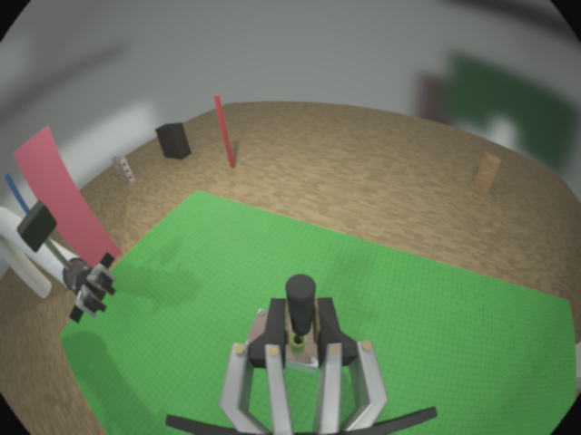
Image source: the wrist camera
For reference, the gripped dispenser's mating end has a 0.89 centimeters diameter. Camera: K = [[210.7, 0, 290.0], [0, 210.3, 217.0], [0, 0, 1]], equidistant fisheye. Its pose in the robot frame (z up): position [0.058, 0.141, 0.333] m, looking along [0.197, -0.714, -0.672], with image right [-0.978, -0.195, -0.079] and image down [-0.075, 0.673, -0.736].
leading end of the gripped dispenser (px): (301, 341)
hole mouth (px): (298, 339)
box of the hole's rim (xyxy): [293, 334, 304, 344]
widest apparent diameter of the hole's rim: 11 px
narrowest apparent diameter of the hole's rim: 10 px
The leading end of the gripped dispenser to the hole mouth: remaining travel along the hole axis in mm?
Hard to tell from nearly end-on: roughly 0 to 14 mm. A side view would settle it.
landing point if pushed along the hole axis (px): (301, 341)
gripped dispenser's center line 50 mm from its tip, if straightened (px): (305, 324)
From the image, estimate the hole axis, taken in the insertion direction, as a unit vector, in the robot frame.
[0.08, -0.01, -1.00]
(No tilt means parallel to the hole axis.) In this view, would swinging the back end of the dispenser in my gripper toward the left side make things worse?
Yes
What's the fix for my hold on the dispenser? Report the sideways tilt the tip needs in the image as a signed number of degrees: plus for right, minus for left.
-3°
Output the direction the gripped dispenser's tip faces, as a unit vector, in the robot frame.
[0.03, -0.02, -1.00]
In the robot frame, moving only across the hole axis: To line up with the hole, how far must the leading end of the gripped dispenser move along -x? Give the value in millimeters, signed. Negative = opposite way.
-2.8
